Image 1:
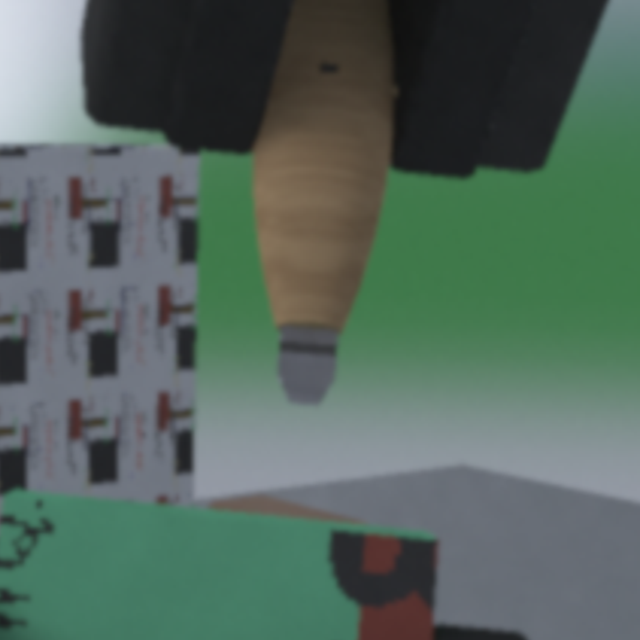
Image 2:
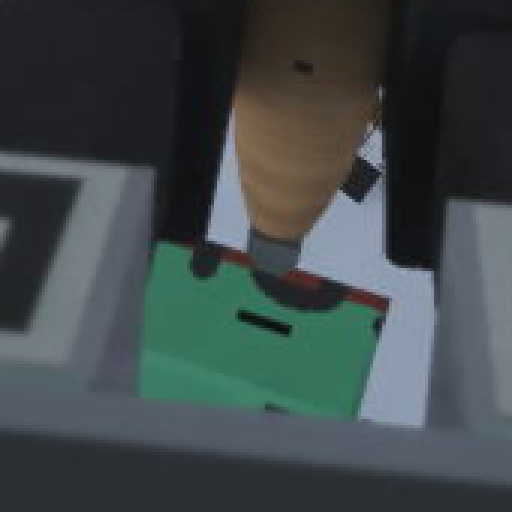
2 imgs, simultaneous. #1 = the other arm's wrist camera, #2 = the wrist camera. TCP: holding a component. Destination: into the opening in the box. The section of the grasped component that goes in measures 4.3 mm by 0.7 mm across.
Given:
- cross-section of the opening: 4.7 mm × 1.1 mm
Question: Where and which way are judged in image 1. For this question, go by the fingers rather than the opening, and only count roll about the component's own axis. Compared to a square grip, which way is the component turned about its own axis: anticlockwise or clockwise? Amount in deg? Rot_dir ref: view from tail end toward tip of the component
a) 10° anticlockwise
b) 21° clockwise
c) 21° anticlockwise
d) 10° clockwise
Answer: d
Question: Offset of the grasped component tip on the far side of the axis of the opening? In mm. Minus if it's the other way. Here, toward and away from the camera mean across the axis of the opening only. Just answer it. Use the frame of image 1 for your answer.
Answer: -1.4
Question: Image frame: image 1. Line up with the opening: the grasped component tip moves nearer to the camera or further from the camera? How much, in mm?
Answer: 1.4 mm further
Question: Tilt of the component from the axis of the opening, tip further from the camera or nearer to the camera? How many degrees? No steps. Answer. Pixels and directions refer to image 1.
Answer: 5° nearer
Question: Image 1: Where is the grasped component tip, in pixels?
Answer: (304, 404)
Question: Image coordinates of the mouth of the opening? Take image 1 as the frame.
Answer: (295, 538)
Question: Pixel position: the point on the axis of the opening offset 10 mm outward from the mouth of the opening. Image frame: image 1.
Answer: (307, 407)
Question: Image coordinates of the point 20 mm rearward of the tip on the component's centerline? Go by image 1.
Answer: (320, 166)
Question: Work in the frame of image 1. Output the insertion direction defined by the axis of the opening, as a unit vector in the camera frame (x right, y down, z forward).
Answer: [-0.11, 0.96, -0.24]
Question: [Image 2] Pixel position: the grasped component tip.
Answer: (269, 271)
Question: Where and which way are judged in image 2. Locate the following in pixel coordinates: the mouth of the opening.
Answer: (264, 323)
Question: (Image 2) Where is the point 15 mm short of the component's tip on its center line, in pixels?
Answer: (293, 146)
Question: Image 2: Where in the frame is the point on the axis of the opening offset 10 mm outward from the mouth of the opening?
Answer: (278, 257)
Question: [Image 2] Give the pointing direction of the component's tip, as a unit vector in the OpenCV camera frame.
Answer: [-0.11, 0.78, 0.61]
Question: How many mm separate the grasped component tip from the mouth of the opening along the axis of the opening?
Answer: 9.8 mm
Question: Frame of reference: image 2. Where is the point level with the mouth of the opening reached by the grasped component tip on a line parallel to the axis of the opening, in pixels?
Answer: (255, 335)
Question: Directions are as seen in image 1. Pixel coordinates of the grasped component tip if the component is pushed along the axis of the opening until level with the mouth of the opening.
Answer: (292, 533)
